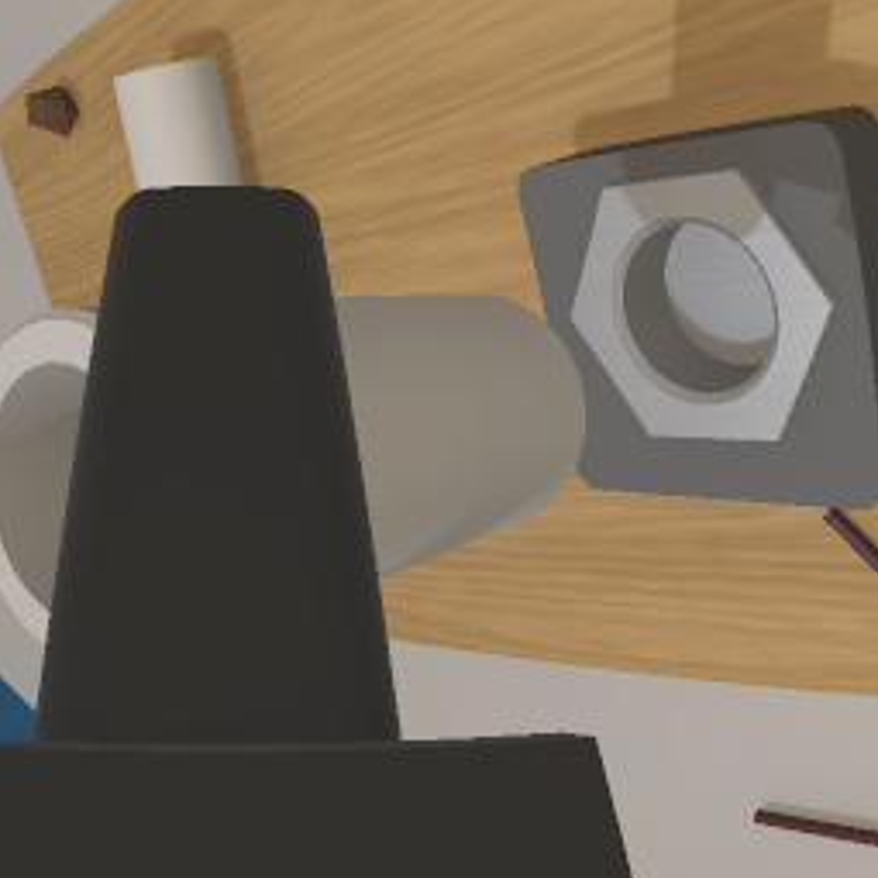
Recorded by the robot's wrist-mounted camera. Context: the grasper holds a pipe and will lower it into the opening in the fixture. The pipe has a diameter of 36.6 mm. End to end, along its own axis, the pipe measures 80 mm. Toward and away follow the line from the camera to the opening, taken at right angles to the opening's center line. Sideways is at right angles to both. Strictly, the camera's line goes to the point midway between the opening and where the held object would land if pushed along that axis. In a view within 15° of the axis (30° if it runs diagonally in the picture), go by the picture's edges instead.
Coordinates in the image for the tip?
[478, 411]
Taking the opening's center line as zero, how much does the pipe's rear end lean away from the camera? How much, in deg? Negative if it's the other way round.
-16
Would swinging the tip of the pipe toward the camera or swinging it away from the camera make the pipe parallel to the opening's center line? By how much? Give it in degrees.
16 degrees toward
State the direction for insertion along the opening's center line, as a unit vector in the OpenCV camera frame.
[0.78, -0.32, 0.53]
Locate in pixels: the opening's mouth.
[691, 312]
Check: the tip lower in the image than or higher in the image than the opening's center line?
higher
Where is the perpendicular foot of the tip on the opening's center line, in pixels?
[457, 449]
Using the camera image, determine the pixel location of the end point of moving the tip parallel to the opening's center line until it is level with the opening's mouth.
[711, 281]
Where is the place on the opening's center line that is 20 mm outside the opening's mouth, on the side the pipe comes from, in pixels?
[646, 339]
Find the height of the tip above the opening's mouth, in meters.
0.081
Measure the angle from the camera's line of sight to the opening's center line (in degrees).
32
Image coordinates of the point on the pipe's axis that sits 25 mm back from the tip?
[387, 430]
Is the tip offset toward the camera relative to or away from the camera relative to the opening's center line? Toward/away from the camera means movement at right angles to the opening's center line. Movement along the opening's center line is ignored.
toward
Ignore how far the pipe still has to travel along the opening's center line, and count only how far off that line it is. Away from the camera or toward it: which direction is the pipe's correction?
Away from the camera.
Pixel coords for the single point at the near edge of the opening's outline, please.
[757, 274]
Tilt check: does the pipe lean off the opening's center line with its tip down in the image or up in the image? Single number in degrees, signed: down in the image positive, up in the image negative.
+8
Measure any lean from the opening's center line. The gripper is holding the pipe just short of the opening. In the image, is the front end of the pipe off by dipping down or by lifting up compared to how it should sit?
down
